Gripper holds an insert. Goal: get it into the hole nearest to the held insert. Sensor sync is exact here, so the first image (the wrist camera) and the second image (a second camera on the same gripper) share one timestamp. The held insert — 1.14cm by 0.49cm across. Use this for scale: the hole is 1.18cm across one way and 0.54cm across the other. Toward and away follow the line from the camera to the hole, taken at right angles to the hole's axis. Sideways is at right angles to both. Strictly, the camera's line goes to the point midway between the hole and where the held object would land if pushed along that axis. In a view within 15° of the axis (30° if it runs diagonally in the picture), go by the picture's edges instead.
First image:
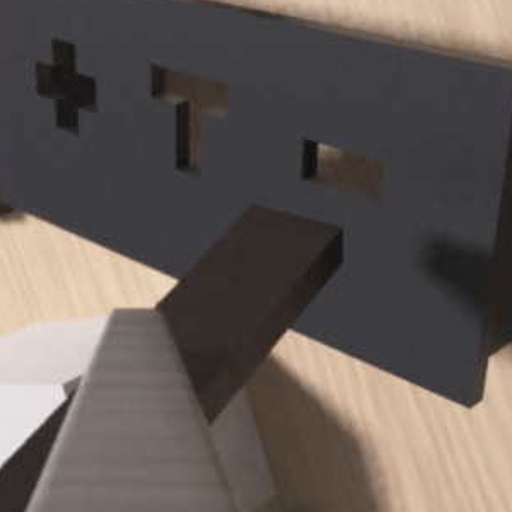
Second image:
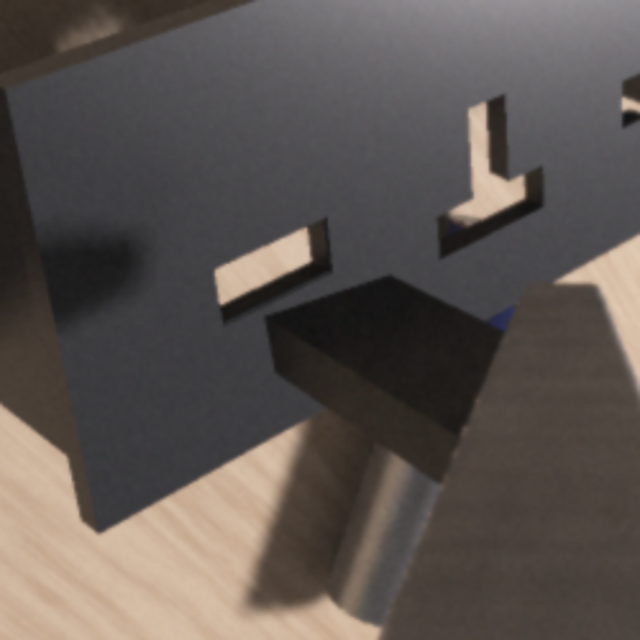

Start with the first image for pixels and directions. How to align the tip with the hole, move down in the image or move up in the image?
up
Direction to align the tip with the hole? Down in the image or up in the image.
up
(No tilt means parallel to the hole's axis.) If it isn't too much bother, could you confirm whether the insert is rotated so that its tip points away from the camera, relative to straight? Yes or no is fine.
Yes
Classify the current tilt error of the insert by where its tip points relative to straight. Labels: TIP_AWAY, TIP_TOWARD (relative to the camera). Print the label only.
TIP_AWAY
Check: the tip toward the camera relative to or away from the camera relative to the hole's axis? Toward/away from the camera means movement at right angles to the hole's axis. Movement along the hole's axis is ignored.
toward
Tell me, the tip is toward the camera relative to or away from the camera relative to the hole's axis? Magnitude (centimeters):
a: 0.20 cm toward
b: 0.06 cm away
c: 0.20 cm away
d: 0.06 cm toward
a
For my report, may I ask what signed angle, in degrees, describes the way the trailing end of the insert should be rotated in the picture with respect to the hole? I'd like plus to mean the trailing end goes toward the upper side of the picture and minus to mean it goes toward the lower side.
+16°
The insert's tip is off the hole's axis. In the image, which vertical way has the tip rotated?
Up
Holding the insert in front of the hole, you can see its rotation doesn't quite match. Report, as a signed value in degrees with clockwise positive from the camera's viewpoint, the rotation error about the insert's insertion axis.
+2 degrees
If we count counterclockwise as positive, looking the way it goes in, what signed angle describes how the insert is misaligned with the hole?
-2°
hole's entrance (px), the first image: (341, 171)
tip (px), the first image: (298, 231)
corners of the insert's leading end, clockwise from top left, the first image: (254, 202), (344, 225), (344, 261), (256, 237)
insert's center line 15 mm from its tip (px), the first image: (232, 306)
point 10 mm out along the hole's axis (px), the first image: (289, 194)
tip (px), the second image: (331, 321)
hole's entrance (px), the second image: (275, 271)
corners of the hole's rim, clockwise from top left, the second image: (216, 271), (325, 220), (330, 272), (224, 324)
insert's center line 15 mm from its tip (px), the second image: (421, 374)
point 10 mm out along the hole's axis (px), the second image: (348, 312)
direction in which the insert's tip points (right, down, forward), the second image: [-0.54, -0.22, 0.81]
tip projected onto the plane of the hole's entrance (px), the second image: (234, 265)
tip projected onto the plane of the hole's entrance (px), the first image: (367, 199)
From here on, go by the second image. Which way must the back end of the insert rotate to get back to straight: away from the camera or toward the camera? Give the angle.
Away from the camera, 16°
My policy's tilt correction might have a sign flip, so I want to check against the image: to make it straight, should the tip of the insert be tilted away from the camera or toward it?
The tip should be tilted toward the camera.
